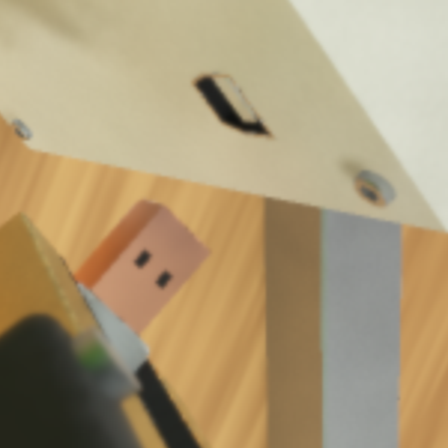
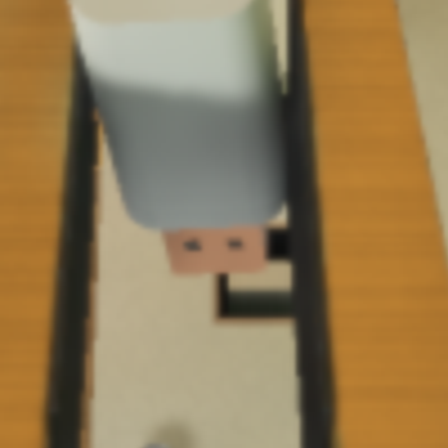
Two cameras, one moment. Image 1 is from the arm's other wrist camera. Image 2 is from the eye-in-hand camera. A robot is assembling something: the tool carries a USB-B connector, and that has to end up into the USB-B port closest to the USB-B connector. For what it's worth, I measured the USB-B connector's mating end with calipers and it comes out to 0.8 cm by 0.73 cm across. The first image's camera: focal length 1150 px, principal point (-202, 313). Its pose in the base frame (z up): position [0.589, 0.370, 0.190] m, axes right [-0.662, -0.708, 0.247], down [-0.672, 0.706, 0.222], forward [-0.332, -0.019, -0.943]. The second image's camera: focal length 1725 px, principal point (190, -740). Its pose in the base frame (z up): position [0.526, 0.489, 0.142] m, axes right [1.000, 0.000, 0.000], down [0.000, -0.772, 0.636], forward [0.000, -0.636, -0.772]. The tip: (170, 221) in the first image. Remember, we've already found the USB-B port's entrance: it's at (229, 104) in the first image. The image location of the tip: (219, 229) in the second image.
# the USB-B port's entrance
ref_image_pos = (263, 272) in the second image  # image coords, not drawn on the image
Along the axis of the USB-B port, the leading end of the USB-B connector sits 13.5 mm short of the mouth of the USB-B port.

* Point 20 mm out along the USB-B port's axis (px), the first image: (98, 235)
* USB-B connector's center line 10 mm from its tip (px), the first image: (109, 292)
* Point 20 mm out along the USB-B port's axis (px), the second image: (269, 176)
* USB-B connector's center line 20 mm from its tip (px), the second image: (196, 114)
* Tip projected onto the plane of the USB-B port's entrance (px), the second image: (218, 290)
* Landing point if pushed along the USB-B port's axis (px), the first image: (258, 133)
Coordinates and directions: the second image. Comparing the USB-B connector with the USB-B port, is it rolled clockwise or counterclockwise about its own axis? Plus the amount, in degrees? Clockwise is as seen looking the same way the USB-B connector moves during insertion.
0 degrees
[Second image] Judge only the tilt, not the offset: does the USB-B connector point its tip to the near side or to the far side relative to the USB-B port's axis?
Near side
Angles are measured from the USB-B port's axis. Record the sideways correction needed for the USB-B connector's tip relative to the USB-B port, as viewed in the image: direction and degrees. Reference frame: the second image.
Left, 6°
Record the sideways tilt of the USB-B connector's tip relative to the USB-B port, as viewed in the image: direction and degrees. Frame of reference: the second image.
Right, 6°
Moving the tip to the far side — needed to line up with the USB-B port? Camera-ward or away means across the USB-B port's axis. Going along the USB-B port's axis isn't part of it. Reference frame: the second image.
Yes
